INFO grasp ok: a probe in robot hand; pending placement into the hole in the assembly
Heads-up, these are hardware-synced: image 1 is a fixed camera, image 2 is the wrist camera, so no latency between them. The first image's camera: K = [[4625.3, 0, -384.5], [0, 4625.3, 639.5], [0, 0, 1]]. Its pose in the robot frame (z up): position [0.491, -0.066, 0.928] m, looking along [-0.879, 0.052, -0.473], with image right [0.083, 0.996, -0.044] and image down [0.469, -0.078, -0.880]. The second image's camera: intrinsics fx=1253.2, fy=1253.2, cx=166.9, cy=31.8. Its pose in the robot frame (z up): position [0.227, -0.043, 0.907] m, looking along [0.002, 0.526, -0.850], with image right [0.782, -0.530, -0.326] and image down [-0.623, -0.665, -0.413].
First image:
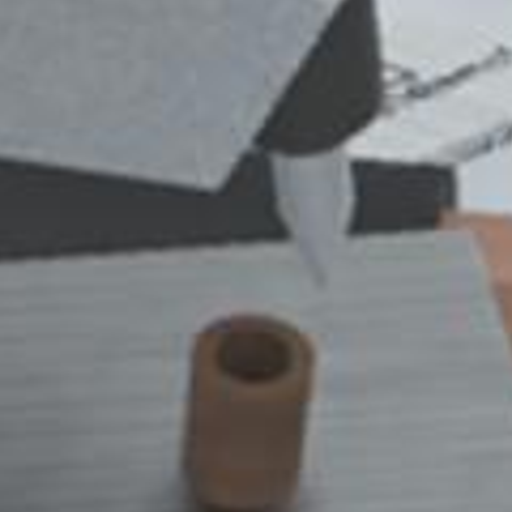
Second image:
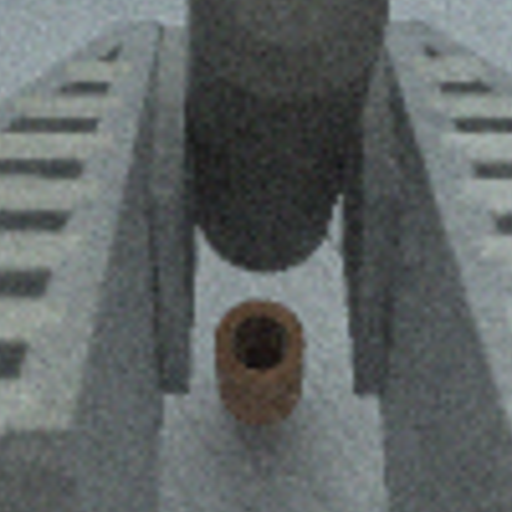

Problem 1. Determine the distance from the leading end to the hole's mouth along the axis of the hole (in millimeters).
7.8

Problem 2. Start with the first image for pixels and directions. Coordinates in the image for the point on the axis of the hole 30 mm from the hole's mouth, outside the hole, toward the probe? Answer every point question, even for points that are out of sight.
(295, 2)

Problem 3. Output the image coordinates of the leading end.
(326, 288)

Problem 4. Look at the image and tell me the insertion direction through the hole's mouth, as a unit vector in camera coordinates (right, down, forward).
[0.01, 0.68, 0.73]

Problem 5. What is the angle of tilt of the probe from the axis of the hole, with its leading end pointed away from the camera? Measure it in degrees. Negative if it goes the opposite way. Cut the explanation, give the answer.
-2

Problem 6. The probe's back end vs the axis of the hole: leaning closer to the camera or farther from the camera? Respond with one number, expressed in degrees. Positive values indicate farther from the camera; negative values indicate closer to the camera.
2

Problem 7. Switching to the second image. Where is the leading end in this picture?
(257, 259)

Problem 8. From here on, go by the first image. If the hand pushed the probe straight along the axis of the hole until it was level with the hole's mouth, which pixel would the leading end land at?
(314, 375)

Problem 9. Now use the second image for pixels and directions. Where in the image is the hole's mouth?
(259, 341)

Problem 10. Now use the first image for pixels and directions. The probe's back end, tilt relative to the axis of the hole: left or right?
left

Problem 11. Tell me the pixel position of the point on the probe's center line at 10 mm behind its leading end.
(311, 166)

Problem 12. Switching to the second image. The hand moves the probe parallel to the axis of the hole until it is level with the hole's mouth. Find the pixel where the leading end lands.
(257, 297)

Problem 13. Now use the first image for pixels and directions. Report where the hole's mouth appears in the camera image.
(253, 356)

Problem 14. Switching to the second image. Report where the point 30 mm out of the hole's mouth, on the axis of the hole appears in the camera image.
(260, 175)

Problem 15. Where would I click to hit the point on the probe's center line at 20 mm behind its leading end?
(266, 186)

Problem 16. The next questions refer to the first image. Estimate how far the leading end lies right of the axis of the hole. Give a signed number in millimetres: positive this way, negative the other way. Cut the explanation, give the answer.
4.2

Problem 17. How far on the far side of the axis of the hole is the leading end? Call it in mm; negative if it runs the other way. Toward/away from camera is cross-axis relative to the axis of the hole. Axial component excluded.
-1.2

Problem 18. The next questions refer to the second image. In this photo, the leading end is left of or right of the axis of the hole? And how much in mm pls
0.2 mm left
